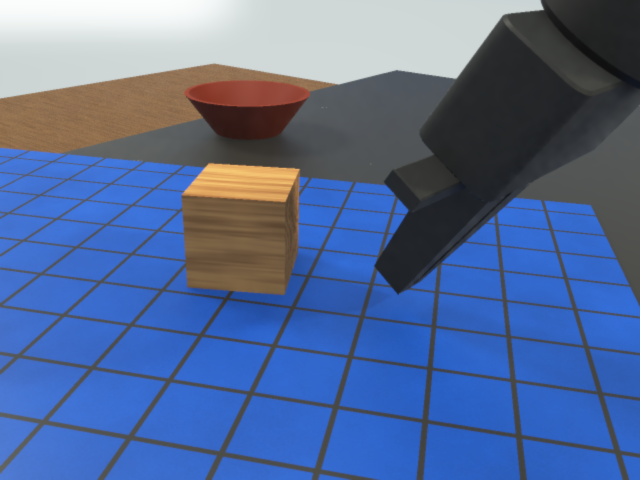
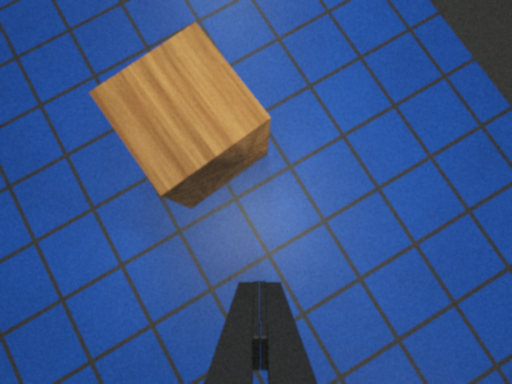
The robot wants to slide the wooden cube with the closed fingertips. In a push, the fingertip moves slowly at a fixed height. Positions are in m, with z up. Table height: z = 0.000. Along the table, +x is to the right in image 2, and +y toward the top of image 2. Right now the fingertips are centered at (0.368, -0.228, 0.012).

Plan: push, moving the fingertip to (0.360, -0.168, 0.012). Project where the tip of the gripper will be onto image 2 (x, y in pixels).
(239, 149)

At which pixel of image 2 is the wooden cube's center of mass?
(193, 128)

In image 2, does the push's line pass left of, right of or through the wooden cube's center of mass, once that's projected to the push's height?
Right of it

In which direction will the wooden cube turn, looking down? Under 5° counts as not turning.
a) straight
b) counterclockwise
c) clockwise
b

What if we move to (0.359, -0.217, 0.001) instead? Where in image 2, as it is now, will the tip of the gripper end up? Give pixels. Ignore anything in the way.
(239, 265)

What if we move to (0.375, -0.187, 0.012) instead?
(276, 192)
